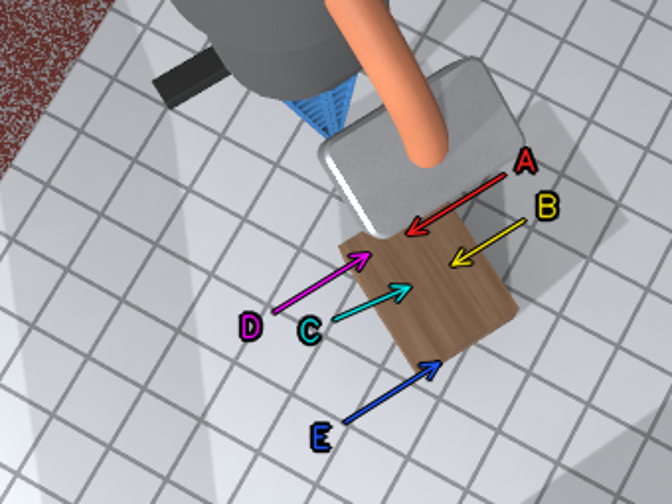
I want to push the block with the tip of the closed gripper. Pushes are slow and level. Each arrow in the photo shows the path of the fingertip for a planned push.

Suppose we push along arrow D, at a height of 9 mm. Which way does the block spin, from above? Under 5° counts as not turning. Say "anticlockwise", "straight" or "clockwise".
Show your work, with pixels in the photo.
The push goes from [274, 312] to [368, 254].
In the photo, it goes mostly right.
The center of mass is at [428, 283].
The push's line passes above the center of mass.
Pushing right, above the center of mass, turns it clockwise.
Answer: clockwise
